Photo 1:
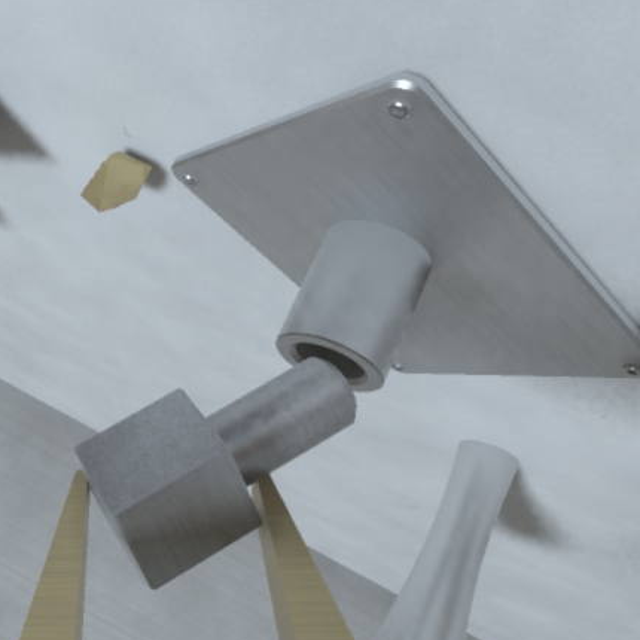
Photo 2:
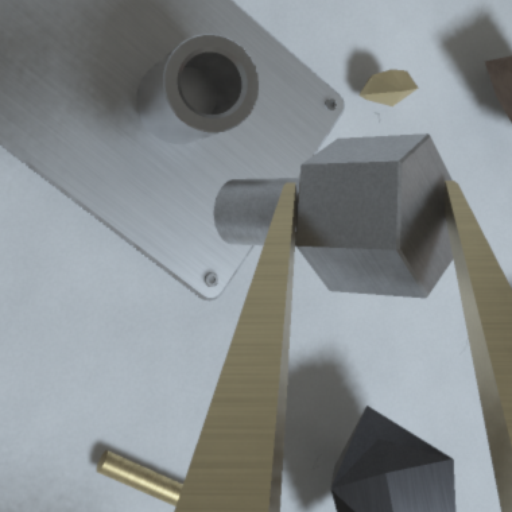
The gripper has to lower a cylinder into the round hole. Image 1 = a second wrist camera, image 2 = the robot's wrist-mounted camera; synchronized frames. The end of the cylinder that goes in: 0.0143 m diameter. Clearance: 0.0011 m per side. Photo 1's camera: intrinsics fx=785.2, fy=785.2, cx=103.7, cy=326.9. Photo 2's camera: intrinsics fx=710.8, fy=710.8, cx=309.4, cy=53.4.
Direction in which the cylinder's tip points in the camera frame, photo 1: [0.87, -0.47, 0.16]

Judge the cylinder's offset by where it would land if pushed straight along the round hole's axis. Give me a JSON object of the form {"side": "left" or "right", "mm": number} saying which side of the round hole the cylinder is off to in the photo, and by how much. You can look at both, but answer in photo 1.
{"side": "right", "mm": 3.5}

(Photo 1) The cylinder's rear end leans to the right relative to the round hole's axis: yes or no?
No
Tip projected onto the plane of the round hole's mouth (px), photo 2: (207, 212)
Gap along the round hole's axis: 16.2 mm
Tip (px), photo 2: (228, 211)
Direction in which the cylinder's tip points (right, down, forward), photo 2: [-0.85, 0.11, 0.52]
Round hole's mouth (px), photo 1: (327, 364)

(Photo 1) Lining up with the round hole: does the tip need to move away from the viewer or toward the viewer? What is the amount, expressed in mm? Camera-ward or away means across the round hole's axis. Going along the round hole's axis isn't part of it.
32.2 mm away

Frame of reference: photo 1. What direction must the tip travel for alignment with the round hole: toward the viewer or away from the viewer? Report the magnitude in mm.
32.2 mm away
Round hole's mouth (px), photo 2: (213, 82)
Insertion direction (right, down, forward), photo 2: [-0.43, 0.20, 0.88]
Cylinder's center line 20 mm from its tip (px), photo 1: (246, 440)
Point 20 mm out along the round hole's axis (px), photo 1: (293, 441)
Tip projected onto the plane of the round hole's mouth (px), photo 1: (369, 313)
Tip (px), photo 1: (337, 386)

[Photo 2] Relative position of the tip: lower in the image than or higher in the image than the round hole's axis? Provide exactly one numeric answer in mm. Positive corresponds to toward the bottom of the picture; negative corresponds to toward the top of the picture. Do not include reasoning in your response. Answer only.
30.6

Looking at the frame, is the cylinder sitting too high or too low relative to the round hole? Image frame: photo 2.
Too low

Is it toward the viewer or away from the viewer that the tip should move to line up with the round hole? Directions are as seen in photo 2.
Away
